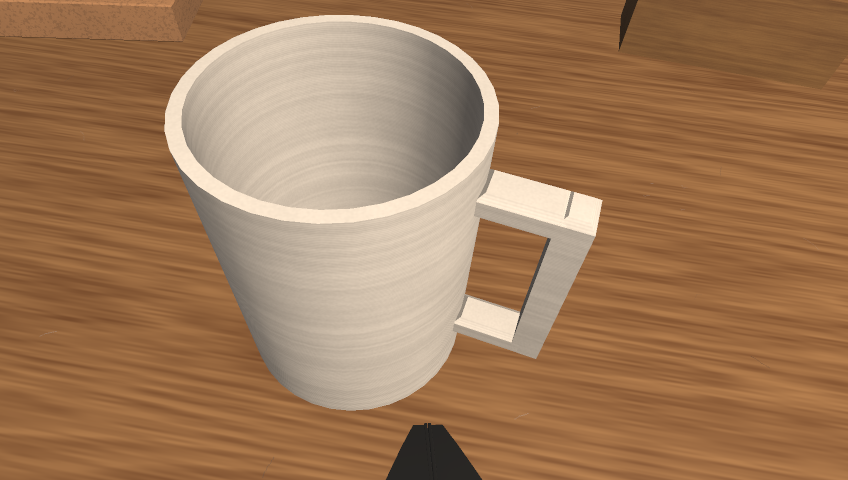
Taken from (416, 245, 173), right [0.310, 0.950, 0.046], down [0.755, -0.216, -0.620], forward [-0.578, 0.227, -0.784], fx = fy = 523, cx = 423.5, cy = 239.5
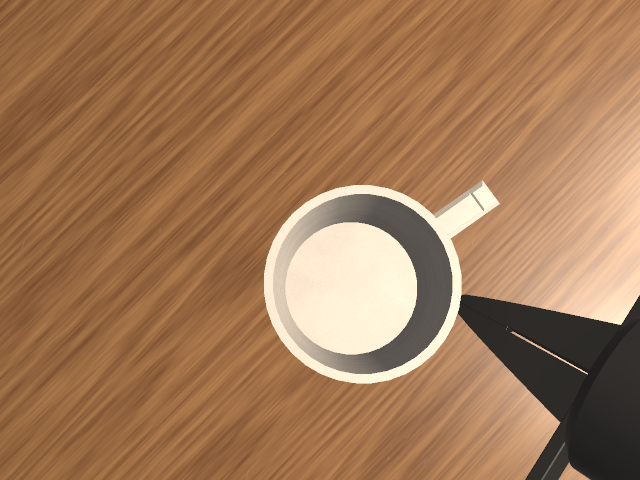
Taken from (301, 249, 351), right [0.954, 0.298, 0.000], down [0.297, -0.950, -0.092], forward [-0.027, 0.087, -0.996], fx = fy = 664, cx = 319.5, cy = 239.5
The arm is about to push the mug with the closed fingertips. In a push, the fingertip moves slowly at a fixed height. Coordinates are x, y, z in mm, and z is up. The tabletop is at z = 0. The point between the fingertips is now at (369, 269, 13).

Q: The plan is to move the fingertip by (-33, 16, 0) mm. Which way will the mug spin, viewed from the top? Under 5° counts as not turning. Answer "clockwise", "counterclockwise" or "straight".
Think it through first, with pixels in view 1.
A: The push goes from (427, 433) to (442, 326).
In view 1, it goes mostly up.
The center of mass is at (370, 249). Projected to the push's height, it's at (372, 298).
The push's line passes right of the center of mass.
Pushing up, right of the center of mass, turns it counterclockwise.
Answer: counterclockwise

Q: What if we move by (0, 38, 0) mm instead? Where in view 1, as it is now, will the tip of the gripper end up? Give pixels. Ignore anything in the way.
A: (540, 397)

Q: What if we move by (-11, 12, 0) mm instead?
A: (450, 388)
